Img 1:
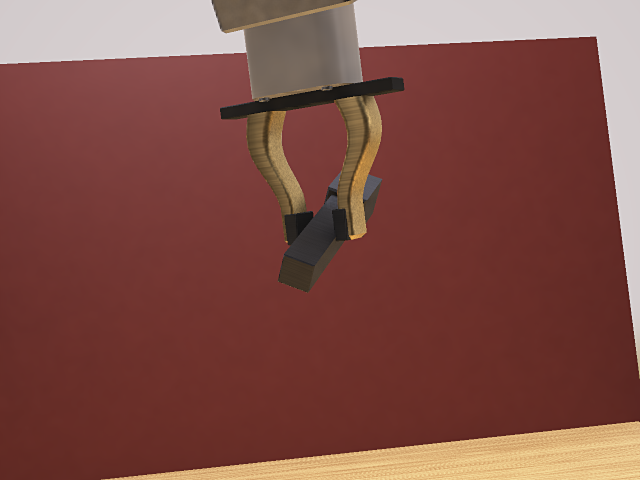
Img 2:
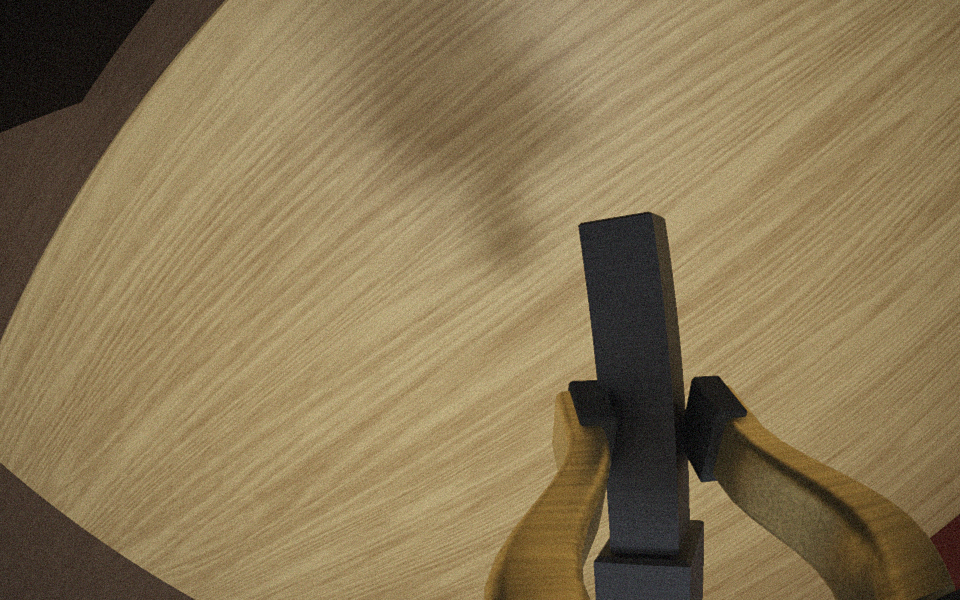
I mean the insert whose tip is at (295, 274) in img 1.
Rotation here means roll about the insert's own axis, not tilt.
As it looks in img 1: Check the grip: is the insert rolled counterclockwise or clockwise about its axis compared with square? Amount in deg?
30° clockwise

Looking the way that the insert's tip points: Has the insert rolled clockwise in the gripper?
No
